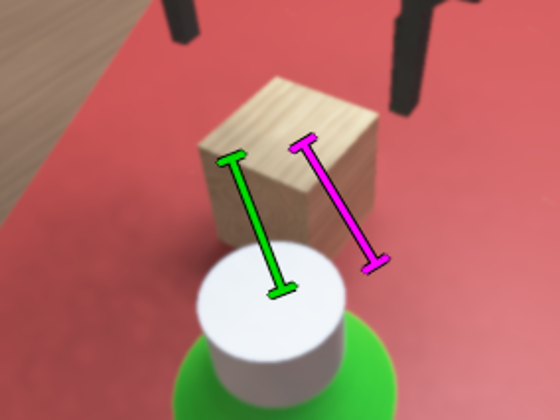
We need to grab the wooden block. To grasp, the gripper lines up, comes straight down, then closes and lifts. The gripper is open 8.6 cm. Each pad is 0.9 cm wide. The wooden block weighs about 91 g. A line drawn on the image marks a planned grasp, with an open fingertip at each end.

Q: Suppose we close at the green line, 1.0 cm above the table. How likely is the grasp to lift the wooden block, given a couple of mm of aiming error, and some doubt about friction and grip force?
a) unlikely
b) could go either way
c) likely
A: a
